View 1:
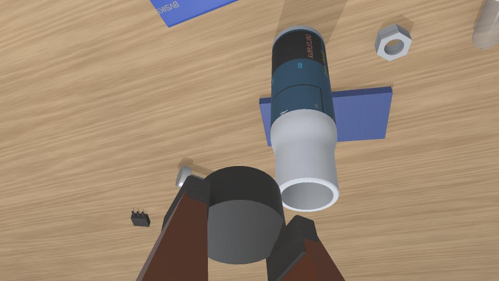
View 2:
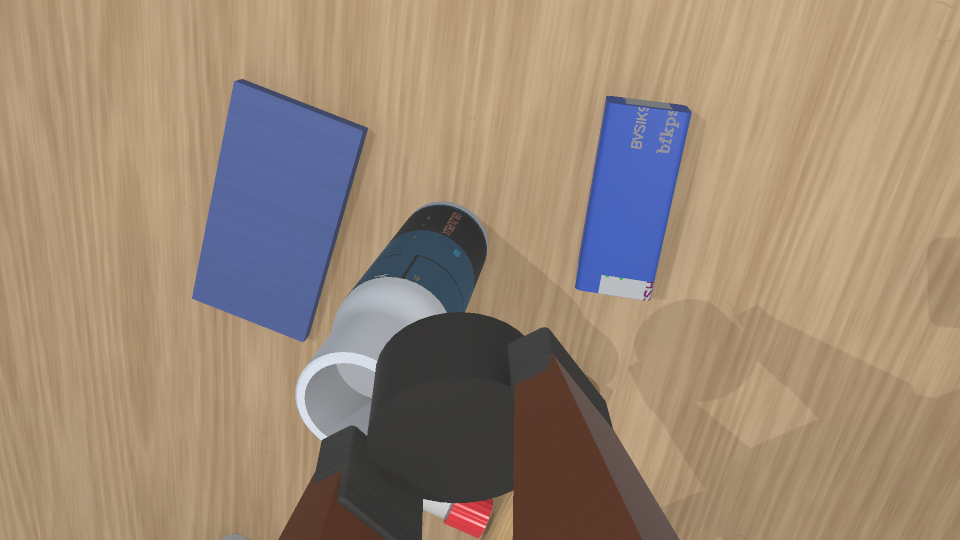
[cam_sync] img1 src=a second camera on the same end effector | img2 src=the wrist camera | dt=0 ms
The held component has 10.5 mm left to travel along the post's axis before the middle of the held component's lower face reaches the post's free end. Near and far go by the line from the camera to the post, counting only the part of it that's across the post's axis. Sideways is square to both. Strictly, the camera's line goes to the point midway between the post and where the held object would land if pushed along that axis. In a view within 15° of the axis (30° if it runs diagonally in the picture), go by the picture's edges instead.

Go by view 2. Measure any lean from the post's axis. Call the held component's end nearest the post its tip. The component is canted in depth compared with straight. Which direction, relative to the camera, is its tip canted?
Toward the camera

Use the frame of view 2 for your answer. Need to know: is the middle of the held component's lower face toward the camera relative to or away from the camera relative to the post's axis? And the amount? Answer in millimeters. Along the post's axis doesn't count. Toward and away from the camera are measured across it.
24.6 mm toward

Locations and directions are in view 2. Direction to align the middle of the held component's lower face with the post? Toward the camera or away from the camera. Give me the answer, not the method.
Away

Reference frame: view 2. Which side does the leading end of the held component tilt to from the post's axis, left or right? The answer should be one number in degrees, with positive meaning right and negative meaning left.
-15

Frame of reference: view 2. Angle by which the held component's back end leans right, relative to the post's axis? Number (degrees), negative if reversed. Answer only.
+15
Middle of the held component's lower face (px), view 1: (238, 198)
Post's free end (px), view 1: (306, 196)
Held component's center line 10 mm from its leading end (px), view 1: (238, 220)
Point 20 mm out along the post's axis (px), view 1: (309, 244)
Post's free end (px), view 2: (351, 406)
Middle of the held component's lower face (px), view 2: (458, 376)
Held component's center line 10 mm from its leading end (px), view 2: (459, 417)
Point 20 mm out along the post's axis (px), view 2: (316, 468)
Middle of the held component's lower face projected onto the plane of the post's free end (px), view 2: (468, 347)
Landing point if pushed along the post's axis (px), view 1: (240, 173)
